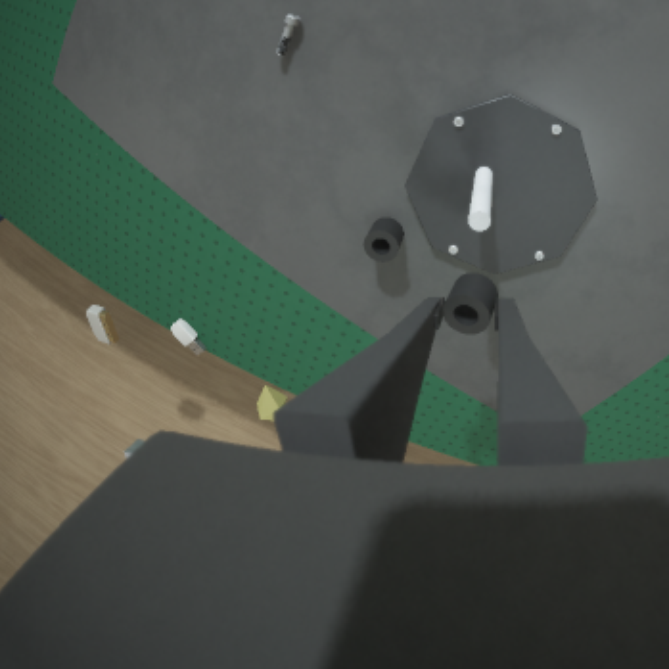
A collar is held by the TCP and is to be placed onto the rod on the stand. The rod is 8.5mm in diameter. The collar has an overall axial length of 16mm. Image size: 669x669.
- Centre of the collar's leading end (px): (475, 291)
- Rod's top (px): (479, 221)
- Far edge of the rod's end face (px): (478, 231)
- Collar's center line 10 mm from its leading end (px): (469, 306)
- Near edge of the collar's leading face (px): (477, 272)
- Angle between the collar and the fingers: 20.4°
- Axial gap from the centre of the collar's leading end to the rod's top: 5 mm
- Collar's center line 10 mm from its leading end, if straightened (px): (474, 306)
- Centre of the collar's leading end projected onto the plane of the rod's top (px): (476, 285)

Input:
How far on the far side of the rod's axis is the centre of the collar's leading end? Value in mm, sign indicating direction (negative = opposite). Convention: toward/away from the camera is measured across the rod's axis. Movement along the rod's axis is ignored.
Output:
29
